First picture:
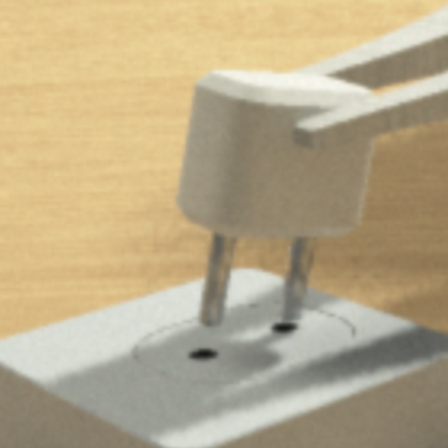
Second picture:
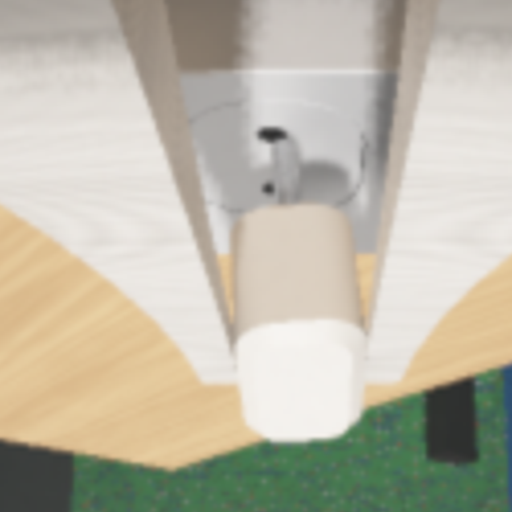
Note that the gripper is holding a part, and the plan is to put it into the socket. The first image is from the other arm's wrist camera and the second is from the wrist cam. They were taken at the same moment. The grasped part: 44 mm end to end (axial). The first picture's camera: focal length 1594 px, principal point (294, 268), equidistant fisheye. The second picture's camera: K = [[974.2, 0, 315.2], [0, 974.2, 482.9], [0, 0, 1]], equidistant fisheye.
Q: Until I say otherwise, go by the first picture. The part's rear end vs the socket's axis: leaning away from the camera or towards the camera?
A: Away
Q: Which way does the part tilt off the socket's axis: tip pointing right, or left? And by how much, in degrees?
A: 12.4° left
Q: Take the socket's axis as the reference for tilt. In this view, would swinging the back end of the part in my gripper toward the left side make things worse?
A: No
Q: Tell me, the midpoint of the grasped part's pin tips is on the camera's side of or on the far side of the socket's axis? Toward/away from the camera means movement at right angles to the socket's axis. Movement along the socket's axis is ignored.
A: Camera's side
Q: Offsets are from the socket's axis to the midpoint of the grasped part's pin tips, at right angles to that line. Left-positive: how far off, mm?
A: -1.3 mm
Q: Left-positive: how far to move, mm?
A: 1.3 mm
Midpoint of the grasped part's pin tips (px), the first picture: (250, 320)
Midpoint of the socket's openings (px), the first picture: (244, 340)
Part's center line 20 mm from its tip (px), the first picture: (269, 214)
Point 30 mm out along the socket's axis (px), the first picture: (235, 181)
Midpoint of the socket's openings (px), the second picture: (274, 162)
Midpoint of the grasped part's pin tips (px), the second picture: (285, 183)
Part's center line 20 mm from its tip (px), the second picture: (292, 271)
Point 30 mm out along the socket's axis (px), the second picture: (271, 315)
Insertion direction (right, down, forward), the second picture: [0.00, -0.98, 0.21]
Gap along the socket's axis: 4.4 mm
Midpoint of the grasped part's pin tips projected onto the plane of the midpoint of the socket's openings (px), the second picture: (285, 162)
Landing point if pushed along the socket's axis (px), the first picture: (251, 343)
